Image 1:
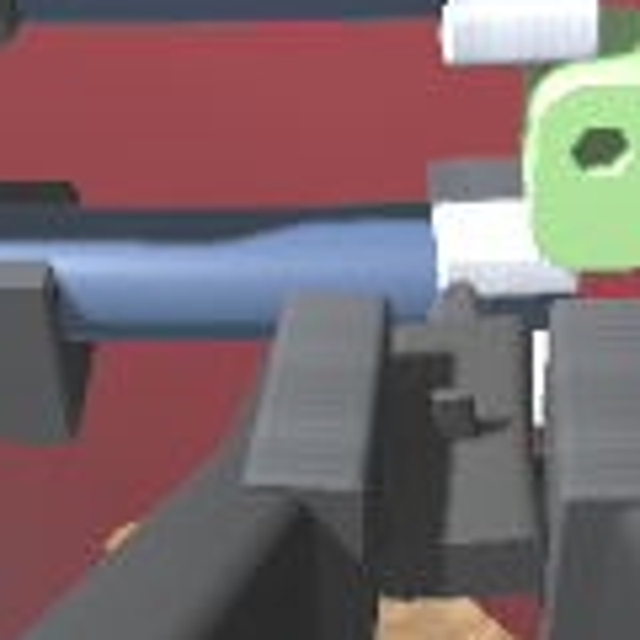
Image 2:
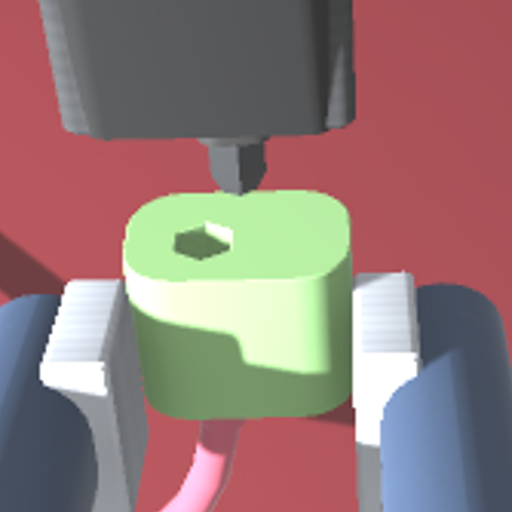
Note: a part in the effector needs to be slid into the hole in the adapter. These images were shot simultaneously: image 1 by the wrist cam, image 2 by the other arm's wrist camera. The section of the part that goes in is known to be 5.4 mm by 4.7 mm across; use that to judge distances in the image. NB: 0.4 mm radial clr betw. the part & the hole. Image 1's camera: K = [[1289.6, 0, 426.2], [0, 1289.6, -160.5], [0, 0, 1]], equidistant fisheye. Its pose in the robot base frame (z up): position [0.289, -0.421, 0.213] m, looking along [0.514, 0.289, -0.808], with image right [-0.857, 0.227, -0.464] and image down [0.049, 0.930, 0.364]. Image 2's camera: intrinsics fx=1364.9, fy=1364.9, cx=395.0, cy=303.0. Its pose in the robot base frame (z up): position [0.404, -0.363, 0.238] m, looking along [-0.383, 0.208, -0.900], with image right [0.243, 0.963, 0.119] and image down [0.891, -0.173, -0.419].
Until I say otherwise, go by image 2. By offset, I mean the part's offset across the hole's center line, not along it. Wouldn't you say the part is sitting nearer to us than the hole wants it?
Yes
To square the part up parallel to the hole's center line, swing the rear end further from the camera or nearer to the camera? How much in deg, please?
0 degrees
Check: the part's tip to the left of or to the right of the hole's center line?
Right
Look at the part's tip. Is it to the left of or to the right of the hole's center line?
Right
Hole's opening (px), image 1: (602, 152)
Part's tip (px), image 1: (459, 293)
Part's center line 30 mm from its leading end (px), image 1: (463, 534)
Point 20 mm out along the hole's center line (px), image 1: (626, 269)
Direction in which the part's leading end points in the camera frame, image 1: [0.01, -0.30, 0.95]
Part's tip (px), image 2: (239, 185)
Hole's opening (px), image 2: (203, 240)
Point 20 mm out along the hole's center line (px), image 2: (182, 64)
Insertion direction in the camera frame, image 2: [0.01, 0.79, 0.62]
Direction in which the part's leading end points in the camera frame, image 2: [0.01, 0.79, 0.62]
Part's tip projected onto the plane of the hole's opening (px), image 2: (253, 328)
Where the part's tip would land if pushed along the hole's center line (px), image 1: (458, 199)
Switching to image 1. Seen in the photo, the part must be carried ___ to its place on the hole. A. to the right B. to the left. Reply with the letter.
A
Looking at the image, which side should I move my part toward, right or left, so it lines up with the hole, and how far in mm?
Right, 15.0 mm
